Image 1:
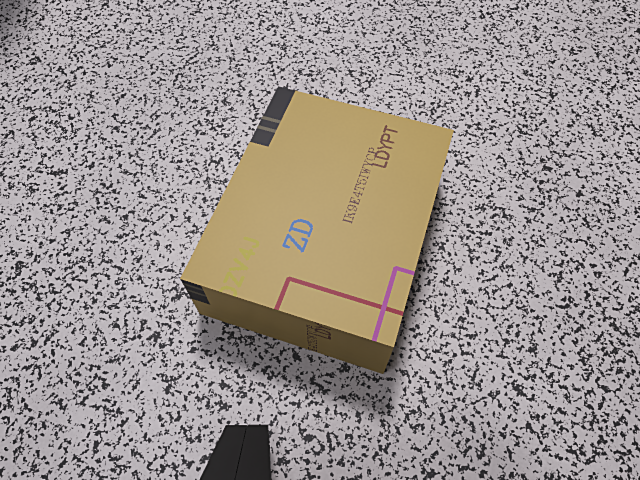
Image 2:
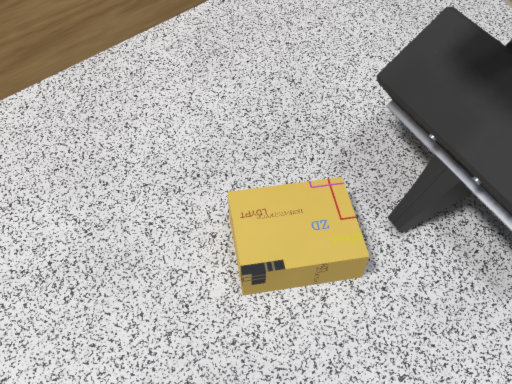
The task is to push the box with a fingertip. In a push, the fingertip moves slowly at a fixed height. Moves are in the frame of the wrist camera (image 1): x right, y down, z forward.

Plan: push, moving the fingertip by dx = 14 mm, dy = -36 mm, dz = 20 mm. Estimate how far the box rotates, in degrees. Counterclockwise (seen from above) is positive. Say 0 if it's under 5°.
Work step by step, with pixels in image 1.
The push goes from [248, 438] to [307, 282].
In image 1, it goes mostly up.
The center of mass is at [327, 221]. Projected to the push's height, it's at [327, 232].
The push's line passes through the center of mass.
Pushing up, through the center of mass, slides it with almost no turn.
Answer: 0
